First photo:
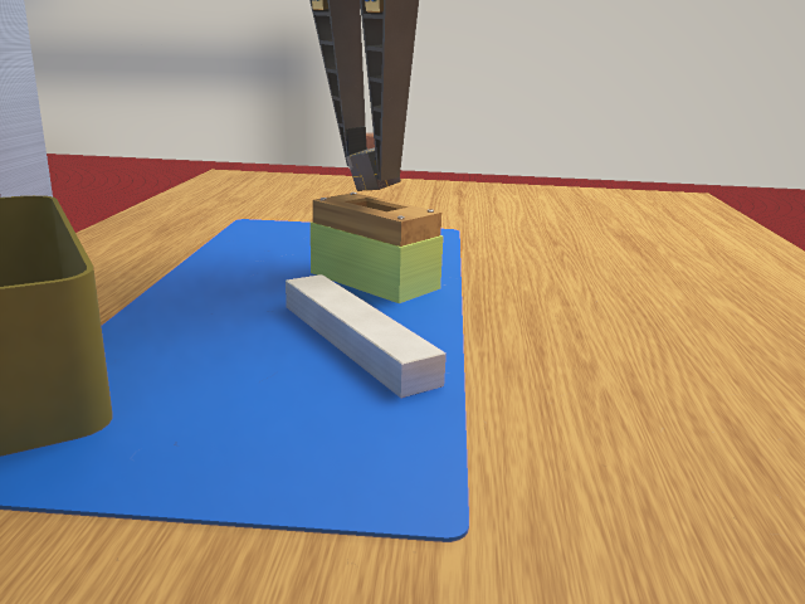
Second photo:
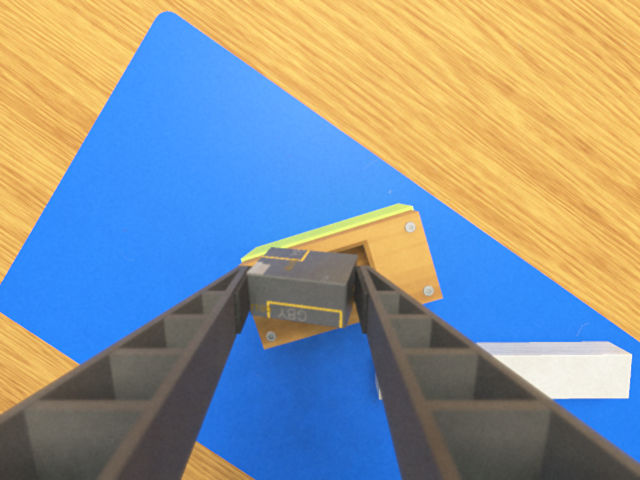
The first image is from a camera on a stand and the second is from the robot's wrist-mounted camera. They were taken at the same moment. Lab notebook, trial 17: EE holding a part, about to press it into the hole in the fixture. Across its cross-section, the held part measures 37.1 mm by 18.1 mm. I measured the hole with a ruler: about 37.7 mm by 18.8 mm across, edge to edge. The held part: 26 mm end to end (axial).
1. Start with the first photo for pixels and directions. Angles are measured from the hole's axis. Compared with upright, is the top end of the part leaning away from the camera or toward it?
away

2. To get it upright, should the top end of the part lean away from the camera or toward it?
toward

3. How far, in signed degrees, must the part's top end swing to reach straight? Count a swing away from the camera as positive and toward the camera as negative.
-4°

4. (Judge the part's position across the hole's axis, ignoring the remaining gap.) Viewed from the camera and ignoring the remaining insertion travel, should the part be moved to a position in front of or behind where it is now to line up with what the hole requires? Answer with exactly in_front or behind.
in_front

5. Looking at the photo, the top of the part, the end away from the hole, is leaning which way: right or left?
left

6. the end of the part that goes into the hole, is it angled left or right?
right

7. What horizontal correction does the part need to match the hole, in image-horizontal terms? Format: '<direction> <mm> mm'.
left 1.5 mm
